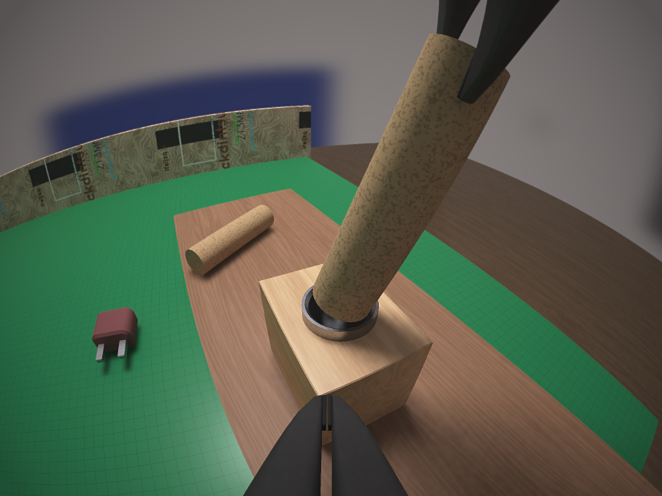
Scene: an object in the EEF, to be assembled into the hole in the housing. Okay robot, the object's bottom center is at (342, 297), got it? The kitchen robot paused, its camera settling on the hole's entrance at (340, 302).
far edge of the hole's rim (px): (341, 282)
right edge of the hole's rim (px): (372, 304)
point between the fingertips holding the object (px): (448, 87)
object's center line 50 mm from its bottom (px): (387, 216)
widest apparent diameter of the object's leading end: 62 px
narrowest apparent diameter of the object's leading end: 42 px
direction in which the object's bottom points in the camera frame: [-0.34, 0.75, 0.57]
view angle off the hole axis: 46.9 degrees
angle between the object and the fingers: 10.7 degrees
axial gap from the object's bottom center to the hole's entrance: 5.3 mm
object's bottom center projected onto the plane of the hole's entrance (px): (341, 304)

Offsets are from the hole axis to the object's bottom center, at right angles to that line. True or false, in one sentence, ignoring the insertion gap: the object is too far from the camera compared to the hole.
False, it is not too far from the camera.

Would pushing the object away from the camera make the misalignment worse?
No

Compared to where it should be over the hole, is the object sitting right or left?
right

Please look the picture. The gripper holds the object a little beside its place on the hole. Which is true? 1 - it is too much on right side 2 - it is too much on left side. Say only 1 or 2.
1

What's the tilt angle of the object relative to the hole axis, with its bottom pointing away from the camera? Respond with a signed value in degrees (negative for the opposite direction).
+3.6

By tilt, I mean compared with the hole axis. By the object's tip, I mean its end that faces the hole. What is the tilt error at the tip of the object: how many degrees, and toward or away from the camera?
3.6° away from the camera

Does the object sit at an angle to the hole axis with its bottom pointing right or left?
left
